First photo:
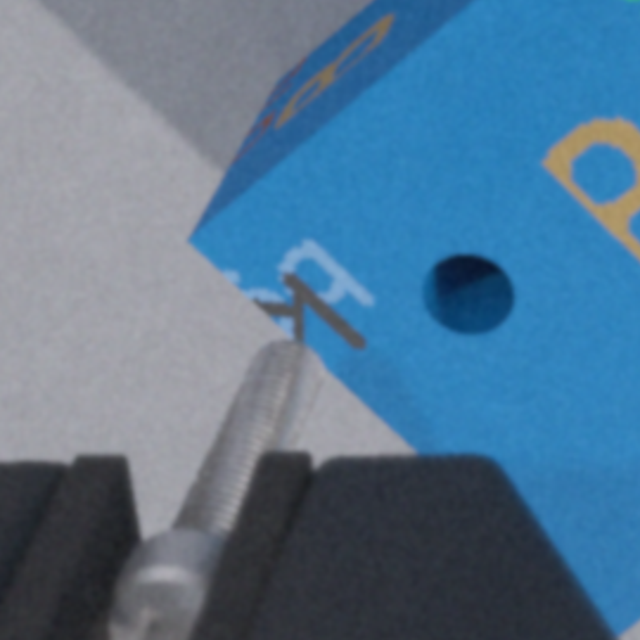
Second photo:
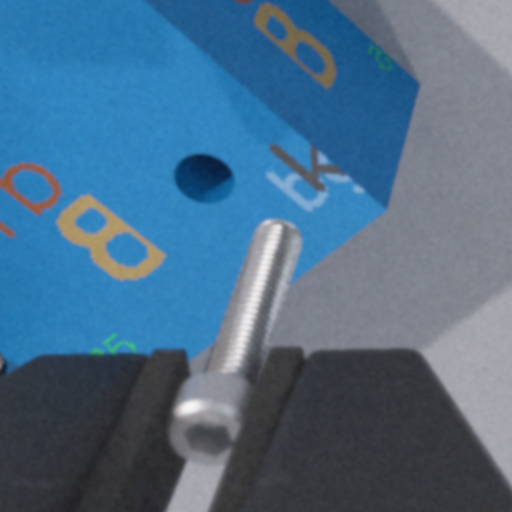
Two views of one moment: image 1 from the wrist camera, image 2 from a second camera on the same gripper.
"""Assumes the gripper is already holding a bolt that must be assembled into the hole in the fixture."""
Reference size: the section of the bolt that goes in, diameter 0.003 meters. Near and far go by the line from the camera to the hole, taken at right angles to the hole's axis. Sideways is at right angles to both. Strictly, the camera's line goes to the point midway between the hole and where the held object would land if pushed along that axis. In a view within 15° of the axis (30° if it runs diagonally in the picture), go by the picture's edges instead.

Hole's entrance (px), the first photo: [468, 294]
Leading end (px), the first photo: [288, 369]
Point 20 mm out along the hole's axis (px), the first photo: [376, 575]
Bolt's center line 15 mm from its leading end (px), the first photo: [187, 589]
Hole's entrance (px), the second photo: [204, 178]
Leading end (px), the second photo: [278, 237]
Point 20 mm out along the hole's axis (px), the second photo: [110, 386]
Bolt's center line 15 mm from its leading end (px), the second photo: [219, 406]
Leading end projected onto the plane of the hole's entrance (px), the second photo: [299, 180]
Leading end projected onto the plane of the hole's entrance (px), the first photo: [322, 292]
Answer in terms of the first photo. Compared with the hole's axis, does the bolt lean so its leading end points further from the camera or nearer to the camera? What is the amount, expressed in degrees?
Further, 1°
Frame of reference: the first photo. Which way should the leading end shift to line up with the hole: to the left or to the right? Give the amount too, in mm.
Right, 5.8 mm
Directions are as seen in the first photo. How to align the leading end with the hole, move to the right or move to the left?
Right
